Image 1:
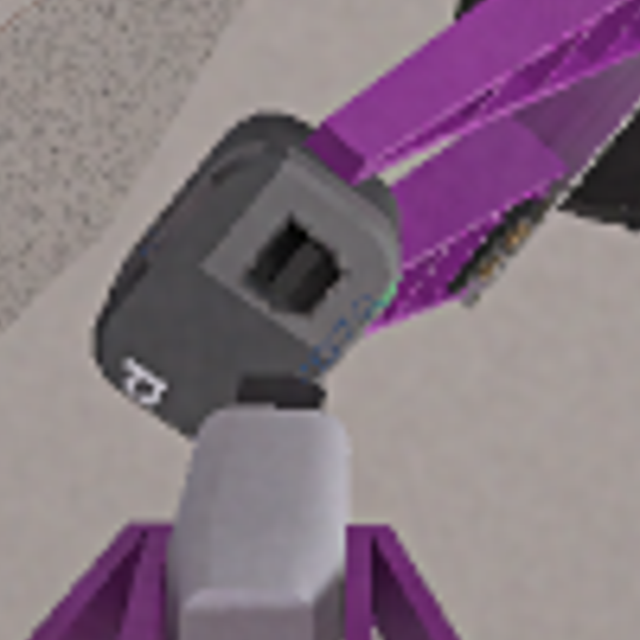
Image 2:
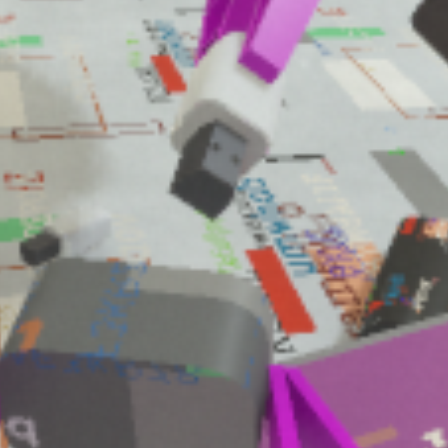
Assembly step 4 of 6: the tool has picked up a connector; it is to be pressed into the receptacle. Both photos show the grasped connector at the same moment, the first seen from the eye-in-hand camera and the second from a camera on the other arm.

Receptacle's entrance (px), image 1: [295, 273]
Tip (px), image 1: [282, 414]
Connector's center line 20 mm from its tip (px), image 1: [265, 532]
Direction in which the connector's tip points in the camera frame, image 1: [-0.03, -0.28, 0.96]
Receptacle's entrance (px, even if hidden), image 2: [205, 320]
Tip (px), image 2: [204, 193]
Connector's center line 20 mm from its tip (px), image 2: [227, 113]
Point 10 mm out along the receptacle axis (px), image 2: [218, 266]
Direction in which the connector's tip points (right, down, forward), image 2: [-0.15, 0.58, -0.80]
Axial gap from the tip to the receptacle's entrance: 21 mm
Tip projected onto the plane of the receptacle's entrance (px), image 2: [173, 299]
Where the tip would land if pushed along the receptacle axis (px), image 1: [297, 319]
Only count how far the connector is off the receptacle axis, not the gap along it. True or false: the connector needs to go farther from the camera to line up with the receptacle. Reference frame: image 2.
True
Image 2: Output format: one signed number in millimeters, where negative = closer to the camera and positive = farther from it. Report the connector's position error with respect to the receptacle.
-2
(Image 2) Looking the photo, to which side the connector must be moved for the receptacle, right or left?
Right
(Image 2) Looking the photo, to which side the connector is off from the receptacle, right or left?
Left
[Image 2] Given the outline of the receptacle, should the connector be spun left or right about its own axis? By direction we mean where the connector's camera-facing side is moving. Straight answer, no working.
Left
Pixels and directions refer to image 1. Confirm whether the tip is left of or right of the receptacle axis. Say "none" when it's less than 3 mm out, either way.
none
